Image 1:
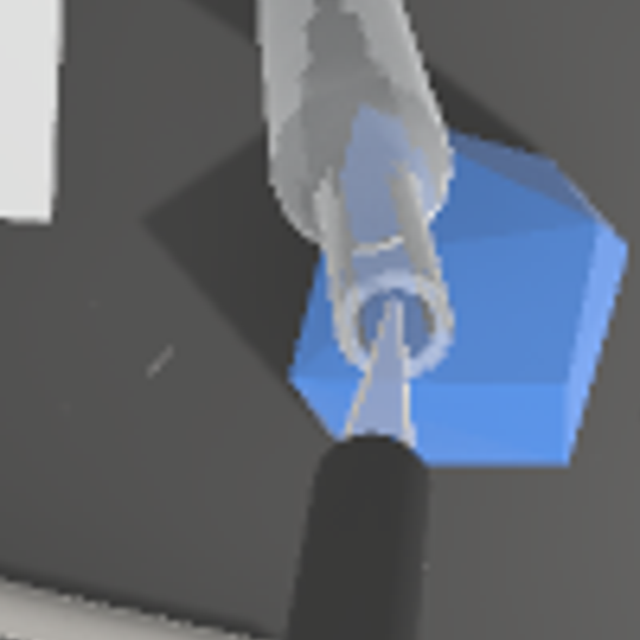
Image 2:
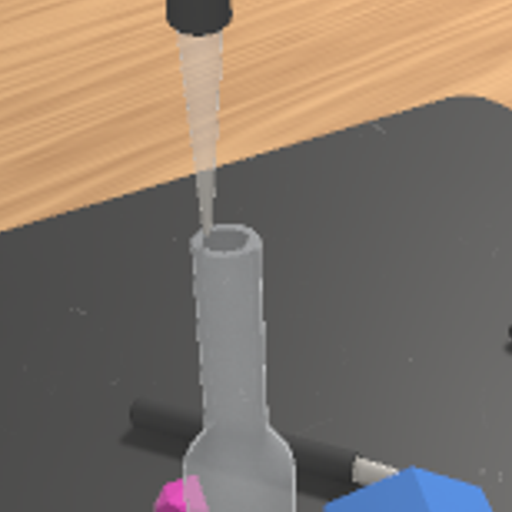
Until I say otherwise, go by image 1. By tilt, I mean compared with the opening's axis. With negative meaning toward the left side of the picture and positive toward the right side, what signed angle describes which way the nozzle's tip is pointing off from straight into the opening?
+7°
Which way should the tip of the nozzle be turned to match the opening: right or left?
Left
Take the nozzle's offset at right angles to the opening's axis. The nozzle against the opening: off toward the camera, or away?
toward the camera
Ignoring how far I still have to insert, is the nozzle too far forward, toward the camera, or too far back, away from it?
It's too far forward.
